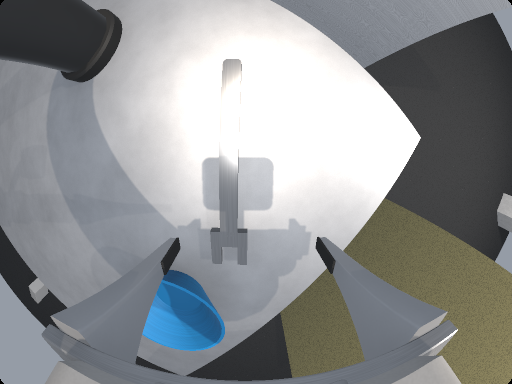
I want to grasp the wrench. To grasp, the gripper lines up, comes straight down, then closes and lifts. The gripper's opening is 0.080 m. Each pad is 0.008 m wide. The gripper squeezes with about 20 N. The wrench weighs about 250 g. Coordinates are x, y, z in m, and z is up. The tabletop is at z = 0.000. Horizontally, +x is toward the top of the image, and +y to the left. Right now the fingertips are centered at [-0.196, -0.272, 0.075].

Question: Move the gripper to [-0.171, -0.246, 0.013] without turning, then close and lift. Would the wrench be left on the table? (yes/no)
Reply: yes

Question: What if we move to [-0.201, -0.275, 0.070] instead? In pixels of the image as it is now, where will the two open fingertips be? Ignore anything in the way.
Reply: [188, 246] and [317, 245]

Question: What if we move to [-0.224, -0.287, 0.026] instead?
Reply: [219, 243] and [310, 242]
